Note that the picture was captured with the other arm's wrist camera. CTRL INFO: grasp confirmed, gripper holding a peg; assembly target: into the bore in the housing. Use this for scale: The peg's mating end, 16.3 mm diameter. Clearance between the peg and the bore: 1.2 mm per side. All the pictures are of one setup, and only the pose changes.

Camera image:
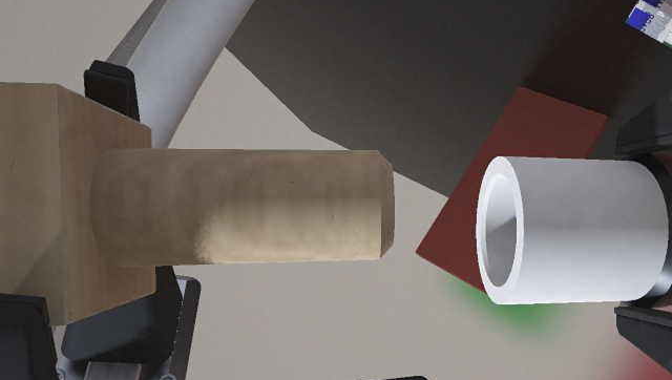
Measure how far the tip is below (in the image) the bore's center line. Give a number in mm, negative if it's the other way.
-4
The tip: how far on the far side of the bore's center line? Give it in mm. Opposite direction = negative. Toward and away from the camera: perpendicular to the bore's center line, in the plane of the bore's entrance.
-10
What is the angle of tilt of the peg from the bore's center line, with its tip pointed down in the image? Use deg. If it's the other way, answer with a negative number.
-1
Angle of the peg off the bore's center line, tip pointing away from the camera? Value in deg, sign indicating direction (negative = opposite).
-3
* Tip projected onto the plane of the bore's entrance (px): (516, 206)

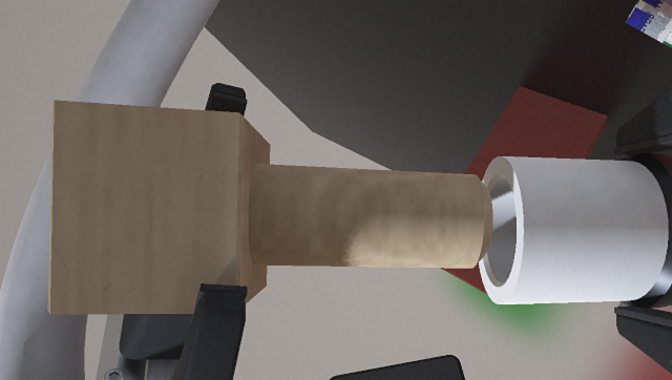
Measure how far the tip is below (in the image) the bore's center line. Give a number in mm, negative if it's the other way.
-1
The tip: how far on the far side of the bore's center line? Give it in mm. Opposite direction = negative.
-1
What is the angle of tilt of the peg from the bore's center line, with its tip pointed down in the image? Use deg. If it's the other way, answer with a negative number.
1
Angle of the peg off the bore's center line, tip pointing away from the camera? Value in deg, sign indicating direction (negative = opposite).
-2
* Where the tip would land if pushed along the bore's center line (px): (498, 221)

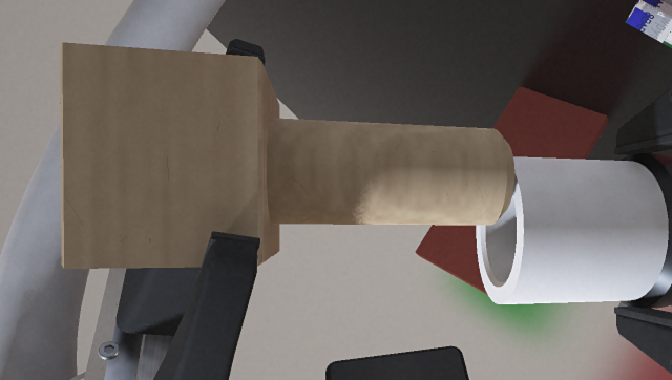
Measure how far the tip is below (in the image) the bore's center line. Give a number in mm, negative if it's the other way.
-9
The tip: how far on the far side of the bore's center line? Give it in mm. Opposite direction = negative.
-3
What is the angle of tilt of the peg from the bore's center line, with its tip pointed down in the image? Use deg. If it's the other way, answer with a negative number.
0
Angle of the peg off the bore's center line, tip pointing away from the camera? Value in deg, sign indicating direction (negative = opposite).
0
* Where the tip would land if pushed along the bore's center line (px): (503, 177)

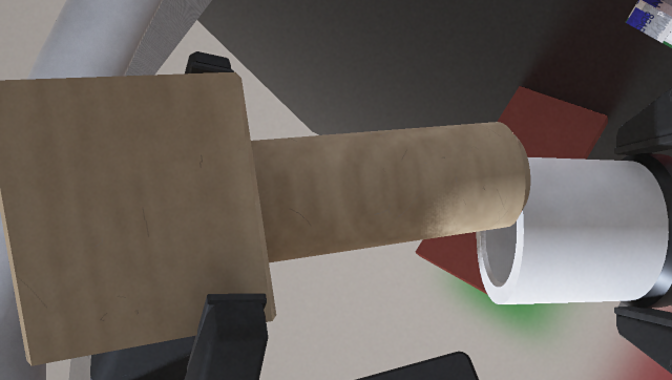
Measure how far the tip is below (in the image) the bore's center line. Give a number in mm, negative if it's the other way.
-9
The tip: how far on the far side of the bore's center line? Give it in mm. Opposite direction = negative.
-10
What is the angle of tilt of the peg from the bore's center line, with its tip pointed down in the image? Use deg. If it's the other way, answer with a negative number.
-8
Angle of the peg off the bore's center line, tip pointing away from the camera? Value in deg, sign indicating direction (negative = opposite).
7
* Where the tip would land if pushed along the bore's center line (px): (518, 174)
